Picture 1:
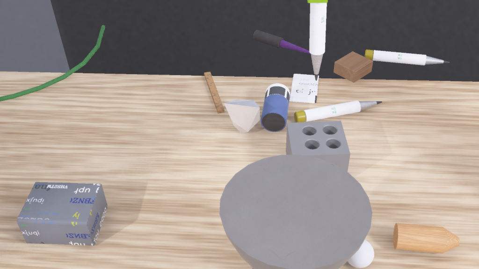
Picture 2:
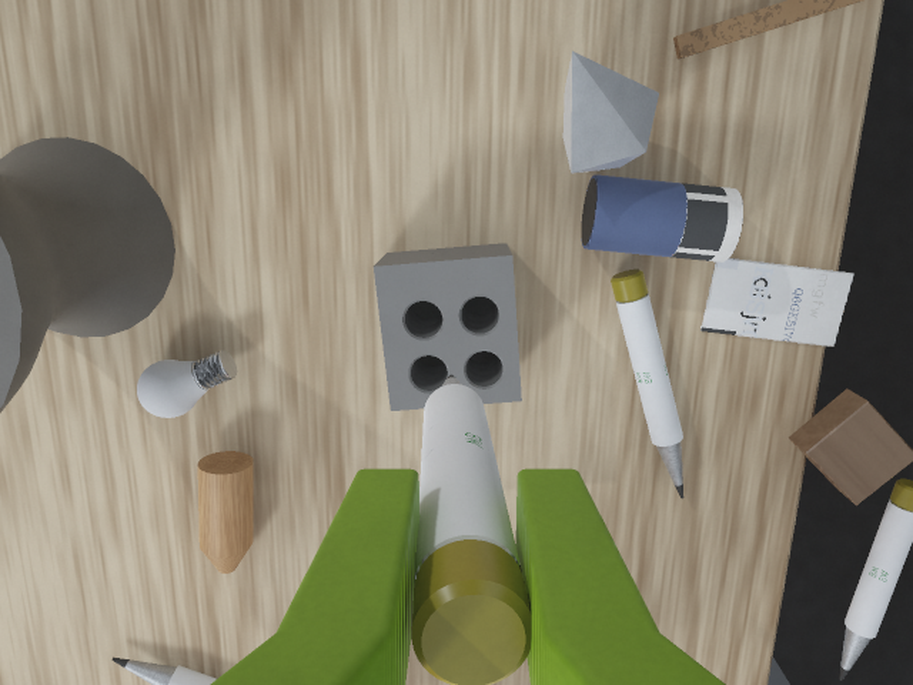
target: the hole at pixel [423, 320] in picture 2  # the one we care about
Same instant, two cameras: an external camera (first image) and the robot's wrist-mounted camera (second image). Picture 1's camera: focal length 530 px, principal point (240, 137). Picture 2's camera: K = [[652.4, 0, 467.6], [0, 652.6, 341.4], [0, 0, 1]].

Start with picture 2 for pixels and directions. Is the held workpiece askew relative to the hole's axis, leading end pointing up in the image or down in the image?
Down
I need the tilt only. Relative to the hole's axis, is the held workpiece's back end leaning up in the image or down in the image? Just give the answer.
Up
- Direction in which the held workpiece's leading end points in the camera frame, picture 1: [0.06, 0.79, 0.61]
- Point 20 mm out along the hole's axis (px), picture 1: (313, 126)
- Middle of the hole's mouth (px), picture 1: (312, 144)
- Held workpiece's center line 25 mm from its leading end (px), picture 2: (454, 409)
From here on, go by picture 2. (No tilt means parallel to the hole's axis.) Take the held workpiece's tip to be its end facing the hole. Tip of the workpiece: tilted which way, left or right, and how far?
3° to the left
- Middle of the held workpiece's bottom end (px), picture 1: (316, 80)
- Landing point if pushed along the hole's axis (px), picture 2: (455, 319)
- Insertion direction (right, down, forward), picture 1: [0.02, 0.76, 0.65]
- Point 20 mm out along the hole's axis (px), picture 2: (419, 335)
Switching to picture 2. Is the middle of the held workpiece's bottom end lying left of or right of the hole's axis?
Right
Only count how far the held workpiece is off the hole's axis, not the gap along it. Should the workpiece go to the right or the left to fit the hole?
It should go to the left.
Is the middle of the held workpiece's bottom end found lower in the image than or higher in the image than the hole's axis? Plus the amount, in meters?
0.0001 m higher
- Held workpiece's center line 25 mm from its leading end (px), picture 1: (317, 53)
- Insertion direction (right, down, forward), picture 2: [0.00, -0.26, 0.97]
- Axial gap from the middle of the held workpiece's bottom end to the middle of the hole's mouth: 0.0613 m
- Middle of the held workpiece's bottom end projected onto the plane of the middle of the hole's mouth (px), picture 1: (311, 136)
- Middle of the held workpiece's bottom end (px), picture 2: (451, 377)
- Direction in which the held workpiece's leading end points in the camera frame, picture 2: [-0.05, -0.22, 0.98]
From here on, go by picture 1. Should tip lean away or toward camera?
away
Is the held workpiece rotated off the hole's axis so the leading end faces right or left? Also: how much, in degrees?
3 degrees right
